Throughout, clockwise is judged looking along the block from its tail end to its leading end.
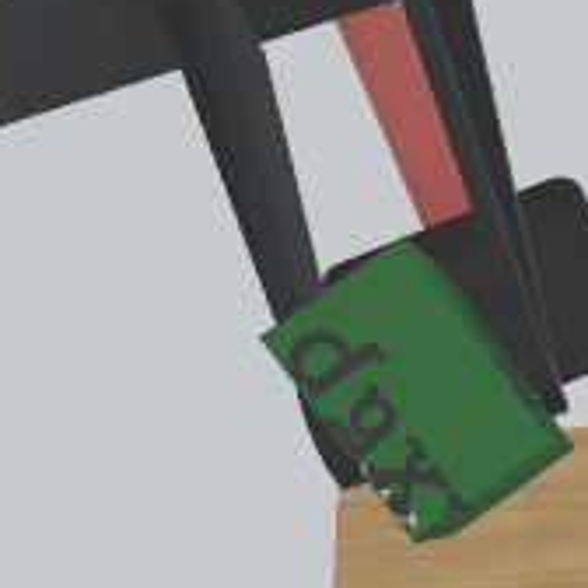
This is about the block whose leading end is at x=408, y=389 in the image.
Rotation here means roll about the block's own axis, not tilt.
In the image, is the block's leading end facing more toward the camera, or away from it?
Toward
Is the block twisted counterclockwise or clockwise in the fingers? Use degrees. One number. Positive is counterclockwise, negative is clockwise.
-16
